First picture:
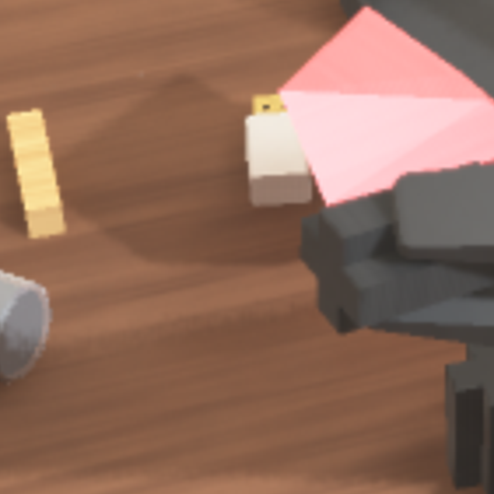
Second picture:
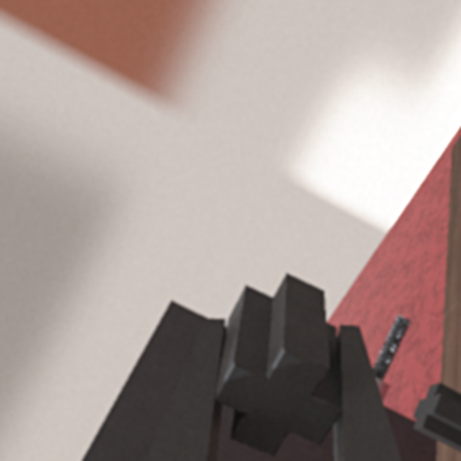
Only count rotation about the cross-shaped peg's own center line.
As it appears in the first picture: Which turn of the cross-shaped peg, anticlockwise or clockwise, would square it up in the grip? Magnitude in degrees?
clockwise, 24°

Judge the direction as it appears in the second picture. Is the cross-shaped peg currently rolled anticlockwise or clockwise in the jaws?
clockwise

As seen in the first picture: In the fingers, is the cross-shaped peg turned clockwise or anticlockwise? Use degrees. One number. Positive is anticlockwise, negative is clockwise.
24
